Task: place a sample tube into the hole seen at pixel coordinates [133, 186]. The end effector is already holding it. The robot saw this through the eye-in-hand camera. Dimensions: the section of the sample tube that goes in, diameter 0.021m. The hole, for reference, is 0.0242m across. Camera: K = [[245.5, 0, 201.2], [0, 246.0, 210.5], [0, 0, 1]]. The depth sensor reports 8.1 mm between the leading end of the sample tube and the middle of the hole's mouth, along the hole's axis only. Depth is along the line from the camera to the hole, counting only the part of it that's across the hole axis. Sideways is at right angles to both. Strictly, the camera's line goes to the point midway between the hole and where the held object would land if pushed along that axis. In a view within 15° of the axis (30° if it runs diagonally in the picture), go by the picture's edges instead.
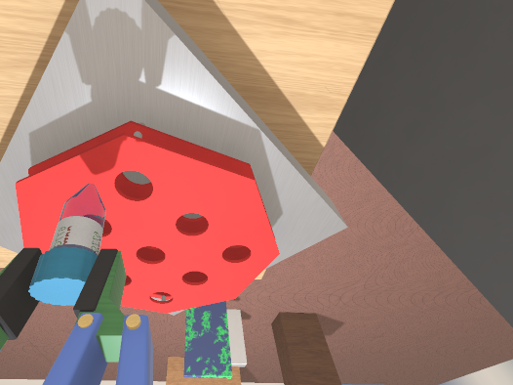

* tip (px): (91, 186)
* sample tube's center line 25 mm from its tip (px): (83, 218)
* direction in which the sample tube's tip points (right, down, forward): [-0.13, -0.74, 0.66]
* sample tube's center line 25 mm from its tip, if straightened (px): (75, 215)
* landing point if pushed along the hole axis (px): (95, 178)

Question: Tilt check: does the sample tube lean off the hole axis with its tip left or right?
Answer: left

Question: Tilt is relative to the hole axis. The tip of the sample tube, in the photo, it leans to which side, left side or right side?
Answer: left
